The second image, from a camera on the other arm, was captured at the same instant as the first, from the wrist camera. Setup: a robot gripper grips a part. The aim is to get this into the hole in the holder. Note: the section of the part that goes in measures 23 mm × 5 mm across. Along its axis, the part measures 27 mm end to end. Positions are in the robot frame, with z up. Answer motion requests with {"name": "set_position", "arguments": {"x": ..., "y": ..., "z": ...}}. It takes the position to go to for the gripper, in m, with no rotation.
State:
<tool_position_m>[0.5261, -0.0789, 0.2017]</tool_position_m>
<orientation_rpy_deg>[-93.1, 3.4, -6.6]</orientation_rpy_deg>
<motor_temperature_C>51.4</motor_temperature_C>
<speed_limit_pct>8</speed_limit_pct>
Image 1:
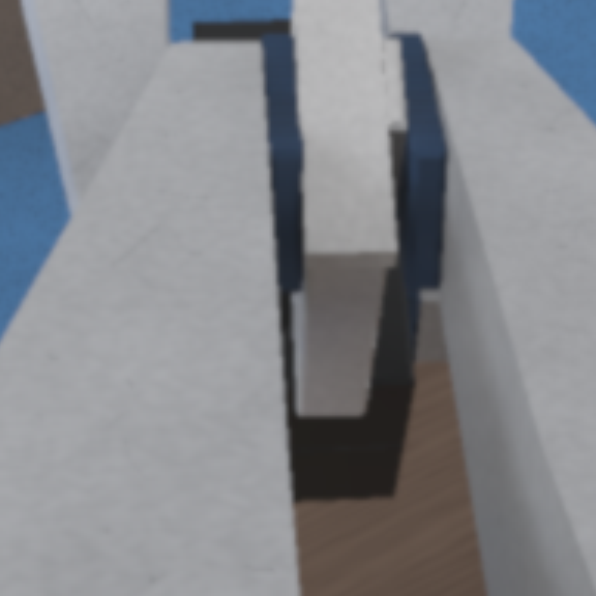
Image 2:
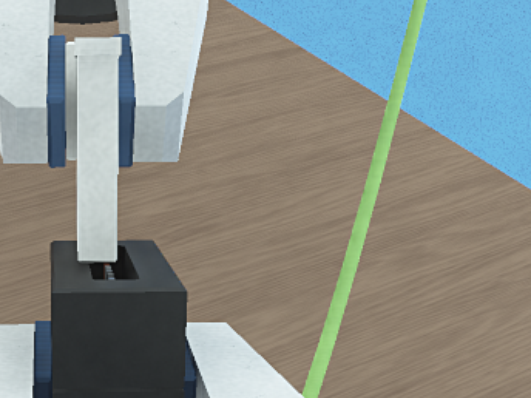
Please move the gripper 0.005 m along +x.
{"name": "set_position", "arguments": {"x": 0.5311, "y": -0.0789, "z": 0.2017}}
